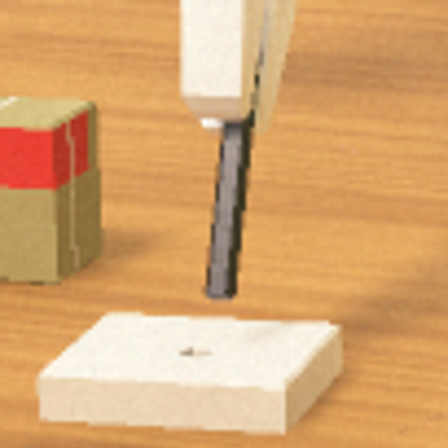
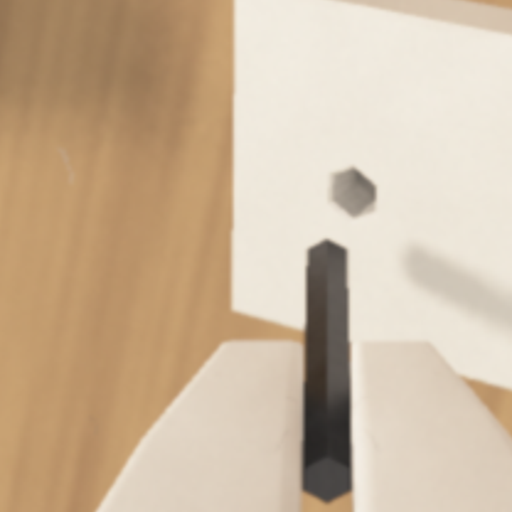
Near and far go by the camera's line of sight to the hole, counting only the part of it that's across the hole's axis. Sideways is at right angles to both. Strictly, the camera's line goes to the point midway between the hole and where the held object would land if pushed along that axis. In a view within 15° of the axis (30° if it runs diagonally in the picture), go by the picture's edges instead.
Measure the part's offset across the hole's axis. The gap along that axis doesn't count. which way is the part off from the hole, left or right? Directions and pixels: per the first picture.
right
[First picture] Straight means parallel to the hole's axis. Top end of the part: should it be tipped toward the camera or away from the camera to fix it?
toward
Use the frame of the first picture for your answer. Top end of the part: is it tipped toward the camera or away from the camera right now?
away
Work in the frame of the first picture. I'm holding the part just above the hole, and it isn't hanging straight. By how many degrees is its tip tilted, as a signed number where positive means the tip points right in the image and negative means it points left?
-7°
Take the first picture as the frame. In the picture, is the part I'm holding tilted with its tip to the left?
Yes
